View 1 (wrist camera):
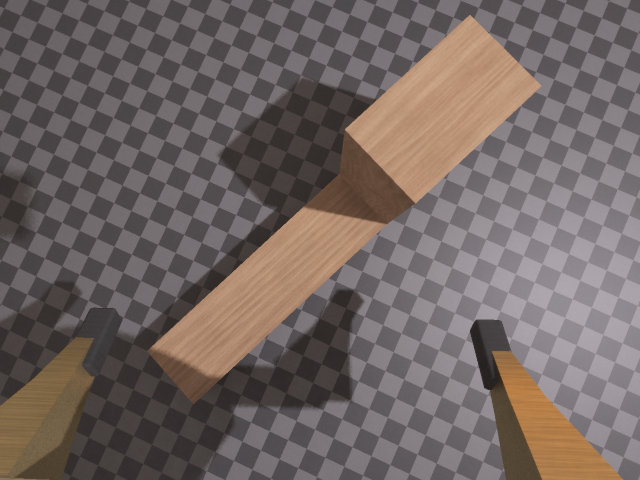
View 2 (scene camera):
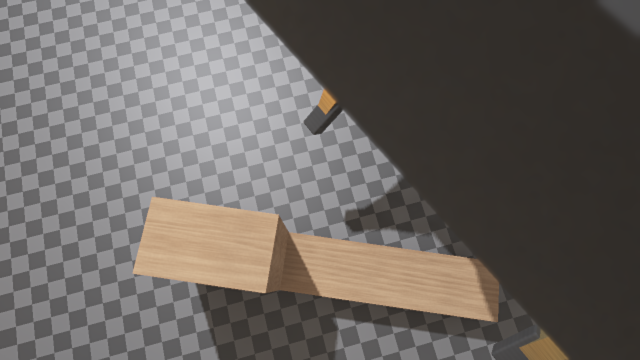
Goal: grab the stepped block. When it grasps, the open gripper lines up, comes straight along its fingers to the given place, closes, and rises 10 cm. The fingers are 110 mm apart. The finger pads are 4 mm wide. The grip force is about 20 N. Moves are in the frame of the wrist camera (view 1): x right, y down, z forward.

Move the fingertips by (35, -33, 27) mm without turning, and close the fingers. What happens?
It slips out as the fingers close.

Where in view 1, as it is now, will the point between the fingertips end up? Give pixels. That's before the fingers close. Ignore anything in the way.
(391, 218)
